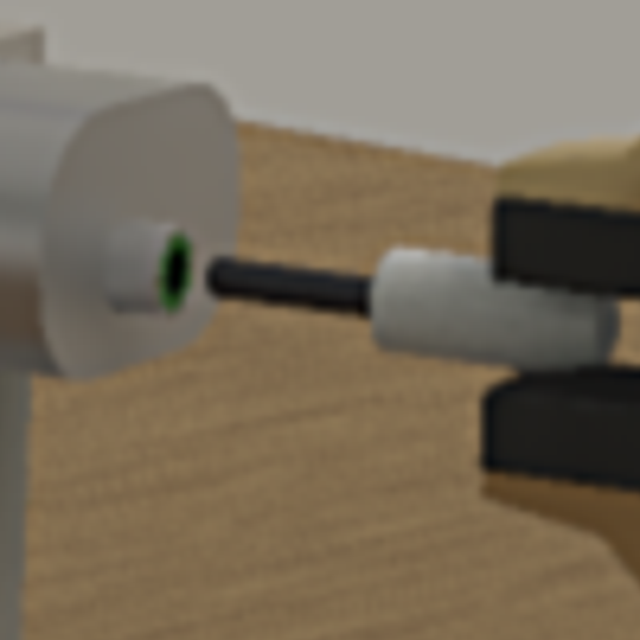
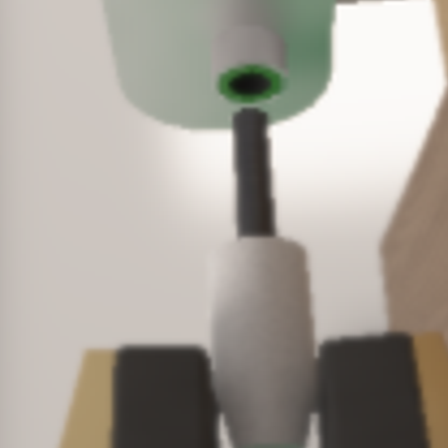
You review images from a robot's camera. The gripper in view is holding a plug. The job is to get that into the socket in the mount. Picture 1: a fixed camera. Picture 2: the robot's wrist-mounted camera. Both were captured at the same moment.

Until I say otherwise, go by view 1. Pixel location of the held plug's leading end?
[210, 276]

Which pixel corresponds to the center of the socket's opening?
[175, 272]

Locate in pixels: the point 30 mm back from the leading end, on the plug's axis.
[515, 316]

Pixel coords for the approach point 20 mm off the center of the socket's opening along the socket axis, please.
[375, 299]

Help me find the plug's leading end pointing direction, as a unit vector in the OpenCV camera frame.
[-0.88, -0.11, 0.47]

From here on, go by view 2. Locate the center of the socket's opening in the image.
[250, 84]

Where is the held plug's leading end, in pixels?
[249, 114]

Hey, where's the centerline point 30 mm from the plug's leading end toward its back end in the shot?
[264, 365]

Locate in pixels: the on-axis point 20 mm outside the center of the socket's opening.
[258, 239]

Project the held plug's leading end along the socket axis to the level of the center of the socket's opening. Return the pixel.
[248, 87]

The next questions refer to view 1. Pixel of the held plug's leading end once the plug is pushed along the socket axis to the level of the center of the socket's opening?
[173, 271]

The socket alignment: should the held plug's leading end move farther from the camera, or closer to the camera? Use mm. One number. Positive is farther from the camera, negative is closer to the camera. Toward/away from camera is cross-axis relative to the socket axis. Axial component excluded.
0.5

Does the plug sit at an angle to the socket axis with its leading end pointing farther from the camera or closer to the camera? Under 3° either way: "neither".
neither

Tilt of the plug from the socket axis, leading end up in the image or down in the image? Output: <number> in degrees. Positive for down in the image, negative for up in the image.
0.0

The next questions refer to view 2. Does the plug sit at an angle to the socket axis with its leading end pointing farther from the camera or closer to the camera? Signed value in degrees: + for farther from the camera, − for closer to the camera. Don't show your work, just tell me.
0.0

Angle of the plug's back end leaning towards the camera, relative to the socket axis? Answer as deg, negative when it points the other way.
0.0
